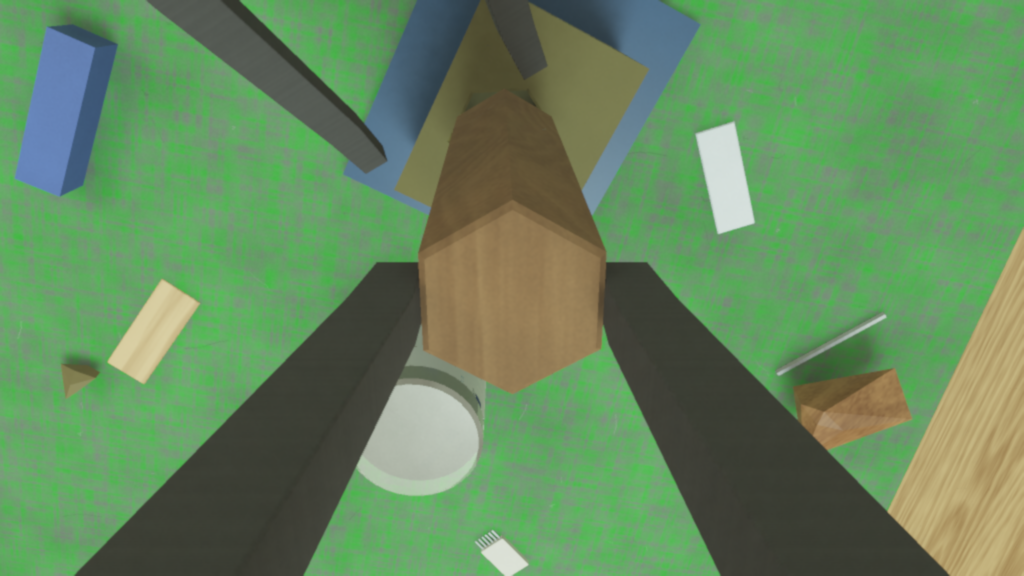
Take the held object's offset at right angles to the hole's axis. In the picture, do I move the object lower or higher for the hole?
Move it lower in the picture.

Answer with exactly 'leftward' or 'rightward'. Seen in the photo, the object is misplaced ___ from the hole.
rightward
